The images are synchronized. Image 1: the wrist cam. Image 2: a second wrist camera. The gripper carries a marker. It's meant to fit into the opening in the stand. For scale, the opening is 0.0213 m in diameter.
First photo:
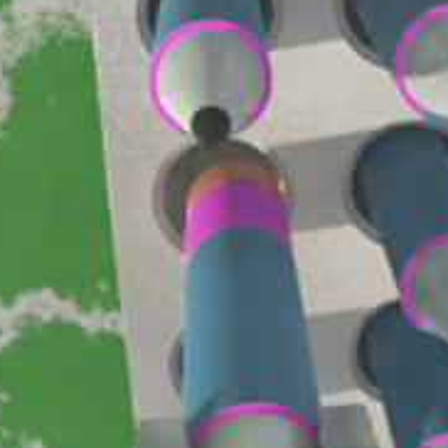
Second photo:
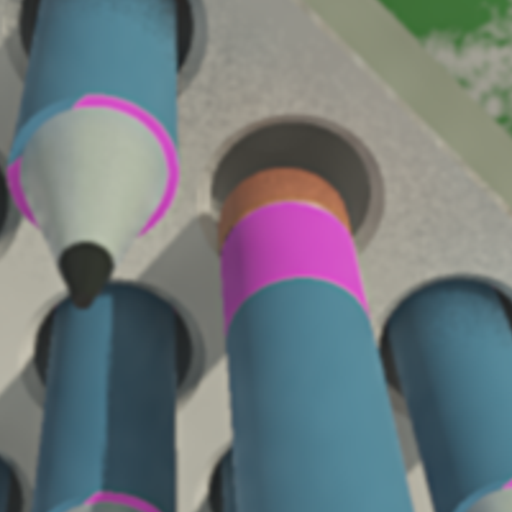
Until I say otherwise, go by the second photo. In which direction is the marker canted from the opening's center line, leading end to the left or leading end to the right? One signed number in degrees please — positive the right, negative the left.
0

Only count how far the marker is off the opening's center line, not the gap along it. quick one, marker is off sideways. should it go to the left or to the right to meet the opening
to the right

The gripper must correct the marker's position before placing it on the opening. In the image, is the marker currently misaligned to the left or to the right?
To the left

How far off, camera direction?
1.4 mm too far from the camera.

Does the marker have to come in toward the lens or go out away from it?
in
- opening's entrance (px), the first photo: (223, 199)
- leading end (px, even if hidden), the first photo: (235, 204)
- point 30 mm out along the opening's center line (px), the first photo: (225, 270)
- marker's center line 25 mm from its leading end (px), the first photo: (240, 263)
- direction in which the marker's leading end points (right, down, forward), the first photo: [-0.09, -0.27, 0.96]
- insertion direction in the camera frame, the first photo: [-0.08, -0.27, 0.96]
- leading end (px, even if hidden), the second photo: (282, 224)
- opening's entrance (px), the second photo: (291, 201)
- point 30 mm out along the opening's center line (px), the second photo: (310, 314)
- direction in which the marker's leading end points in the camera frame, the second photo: [-0.15, -0.42, 0.89]
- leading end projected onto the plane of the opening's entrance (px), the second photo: (280, 212)
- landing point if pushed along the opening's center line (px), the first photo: (235, 197)

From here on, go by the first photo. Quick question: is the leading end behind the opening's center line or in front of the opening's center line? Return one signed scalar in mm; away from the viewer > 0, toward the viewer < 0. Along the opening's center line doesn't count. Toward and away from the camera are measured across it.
-0.2

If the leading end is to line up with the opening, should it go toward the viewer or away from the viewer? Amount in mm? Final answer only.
0.2 mm away

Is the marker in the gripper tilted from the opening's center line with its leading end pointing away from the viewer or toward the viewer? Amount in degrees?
0°
